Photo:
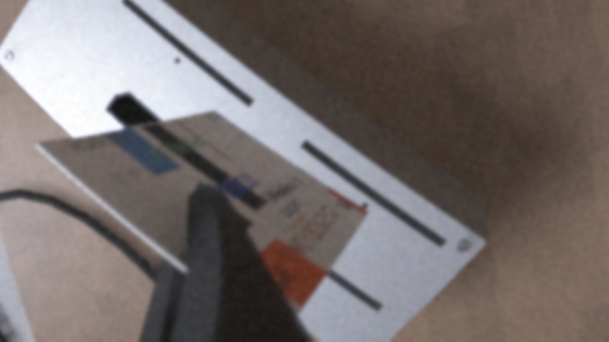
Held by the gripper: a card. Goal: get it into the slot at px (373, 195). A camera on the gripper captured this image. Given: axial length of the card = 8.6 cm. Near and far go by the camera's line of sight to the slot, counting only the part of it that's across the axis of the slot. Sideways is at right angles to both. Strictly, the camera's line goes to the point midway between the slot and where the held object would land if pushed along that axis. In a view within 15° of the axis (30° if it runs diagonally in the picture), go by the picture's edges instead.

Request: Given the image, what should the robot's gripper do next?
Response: Tilt the card's tail end 4° to the right and 6° away from the viewer, pivoting on its leading end. Roll it 6° clockwise, as seen from its tail end. Shift the card 27.1 mm to the right and 4.5 mm away from the viewer. Then slide it straight in.
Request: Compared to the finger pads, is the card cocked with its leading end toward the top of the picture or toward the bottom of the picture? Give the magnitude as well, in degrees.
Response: Down, 6°
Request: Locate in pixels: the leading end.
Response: (288, 162)
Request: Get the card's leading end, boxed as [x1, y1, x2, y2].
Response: [216, 112, 365, 211]
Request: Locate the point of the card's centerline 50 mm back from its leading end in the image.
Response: (226, 199)
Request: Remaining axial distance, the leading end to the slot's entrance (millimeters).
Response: 20.3 mm
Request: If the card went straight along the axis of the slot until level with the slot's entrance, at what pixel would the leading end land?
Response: (305, 143)
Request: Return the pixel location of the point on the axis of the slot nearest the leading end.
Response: (364, 219)
